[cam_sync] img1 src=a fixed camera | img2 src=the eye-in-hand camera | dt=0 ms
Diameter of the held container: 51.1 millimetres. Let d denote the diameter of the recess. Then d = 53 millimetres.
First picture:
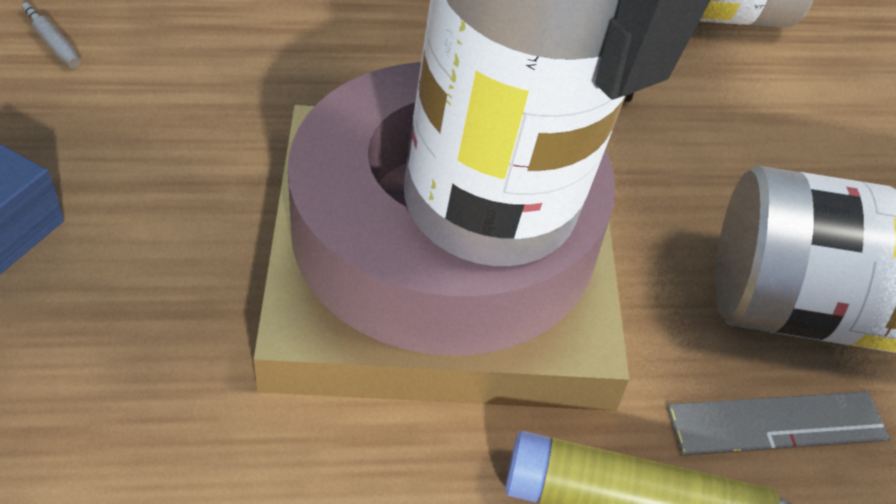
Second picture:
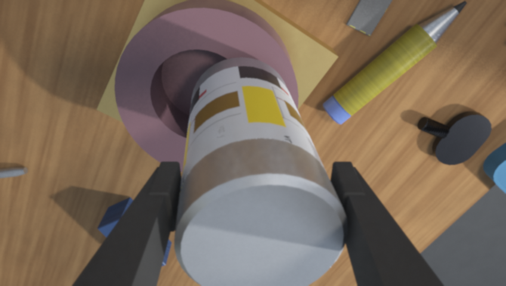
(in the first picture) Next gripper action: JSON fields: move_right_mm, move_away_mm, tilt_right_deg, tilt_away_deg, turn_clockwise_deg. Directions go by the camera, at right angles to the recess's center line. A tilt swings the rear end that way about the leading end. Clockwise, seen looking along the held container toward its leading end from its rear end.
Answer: {"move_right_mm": -12.2, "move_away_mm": 17.8, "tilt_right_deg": -3, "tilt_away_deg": 5, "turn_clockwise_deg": 0}
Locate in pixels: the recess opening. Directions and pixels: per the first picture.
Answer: [455, 155]
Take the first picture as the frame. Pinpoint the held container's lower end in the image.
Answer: [491, 197]
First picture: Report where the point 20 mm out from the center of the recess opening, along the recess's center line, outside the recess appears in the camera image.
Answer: [461, 106]
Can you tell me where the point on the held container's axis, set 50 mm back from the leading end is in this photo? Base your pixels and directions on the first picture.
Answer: [523, 73]
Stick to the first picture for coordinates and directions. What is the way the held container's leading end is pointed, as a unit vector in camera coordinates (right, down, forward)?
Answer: [-0.13, 0.57, 0.81]
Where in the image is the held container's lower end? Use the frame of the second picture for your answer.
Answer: [240, 103]
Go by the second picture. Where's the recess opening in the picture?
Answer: [200, 98]
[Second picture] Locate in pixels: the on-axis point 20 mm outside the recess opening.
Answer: [195, 115]
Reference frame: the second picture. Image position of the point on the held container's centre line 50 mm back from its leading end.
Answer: [248, 154]
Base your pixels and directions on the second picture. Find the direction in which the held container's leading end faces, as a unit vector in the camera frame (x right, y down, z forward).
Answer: [-0.10, -0.52, 0.85]
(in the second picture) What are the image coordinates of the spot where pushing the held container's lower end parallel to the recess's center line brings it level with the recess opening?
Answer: [240, 101]
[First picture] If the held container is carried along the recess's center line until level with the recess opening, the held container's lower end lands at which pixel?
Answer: [489, 203]
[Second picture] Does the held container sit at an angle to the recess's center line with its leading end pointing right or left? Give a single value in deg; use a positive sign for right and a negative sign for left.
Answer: -6
